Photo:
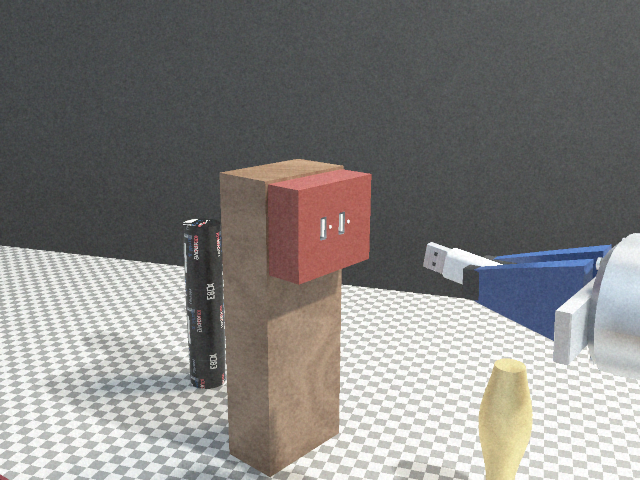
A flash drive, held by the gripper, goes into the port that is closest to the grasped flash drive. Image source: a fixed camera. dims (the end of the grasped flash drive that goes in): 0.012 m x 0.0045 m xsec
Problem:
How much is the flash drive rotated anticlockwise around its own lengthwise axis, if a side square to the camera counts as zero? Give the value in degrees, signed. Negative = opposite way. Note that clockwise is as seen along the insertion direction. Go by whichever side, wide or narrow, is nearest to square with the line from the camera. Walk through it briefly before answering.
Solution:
Across its tip, its midline runs from (424, 265) to (429, 242)
Square to the camera, that would run from (422, 265) to (431, 242)
So it's rolled about 23° anticlockwise
Answer: +23
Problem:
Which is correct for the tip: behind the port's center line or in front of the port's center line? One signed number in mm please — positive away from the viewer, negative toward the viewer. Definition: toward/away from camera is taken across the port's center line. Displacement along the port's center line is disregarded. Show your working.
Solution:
Tip at (427, 254), port at (323, 228)
Gap along the axis ≈ 66.4 mm
Pushed straight in, it lands at (323, 229)
Its miss has a component of 0.7 px away from the viewer
Scale that way ≈ 1.15 px/mm
Offset = 0.7 / 1.15 = 0.6 mm
Answer: +0.6
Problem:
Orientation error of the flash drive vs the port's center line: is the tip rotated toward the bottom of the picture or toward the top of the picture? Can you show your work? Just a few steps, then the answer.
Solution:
Tip at (427, 254)
10 mm back along its center line: (445, 260)
If it were straight, that would be at (444, 258)
The difference has a component of 2.4 px toward the bottom of the picture
At about 2.09 px/mm, that's 2.4 / 2.09 = 1.1 mm
Its back end leans asin(1.1 / 10) = 6° that way, so its tip points toward the top of the picture
Answer: up
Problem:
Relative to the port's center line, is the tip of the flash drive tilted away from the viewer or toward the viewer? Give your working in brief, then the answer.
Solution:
If it were straight, the flash drive would be seen about 60° from end-on
It's seen about 66° from end-on
Its back end leans 66 - 60 = 6° away from the viewer, so its tip points toward the viewer
Answer: toward
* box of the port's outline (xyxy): [320, 216, 326, 240]
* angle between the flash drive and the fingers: 11 deg
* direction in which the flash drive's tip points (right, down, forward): [-0.78, -0.31, 0.54]
